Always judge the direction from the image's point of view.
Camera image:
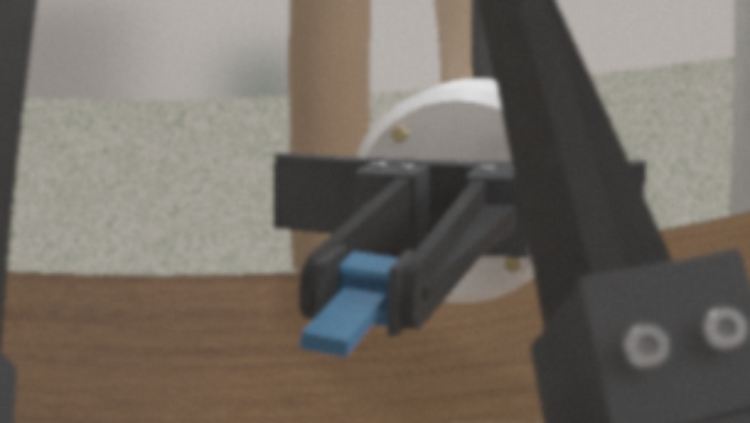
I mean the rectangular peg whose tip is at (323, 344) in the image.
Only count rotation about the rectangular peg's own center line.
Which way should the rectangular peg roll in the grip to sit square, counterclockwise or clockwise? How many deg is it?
counterclockwise, 4.7°
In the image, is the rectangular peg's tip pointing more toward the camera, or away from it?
toward
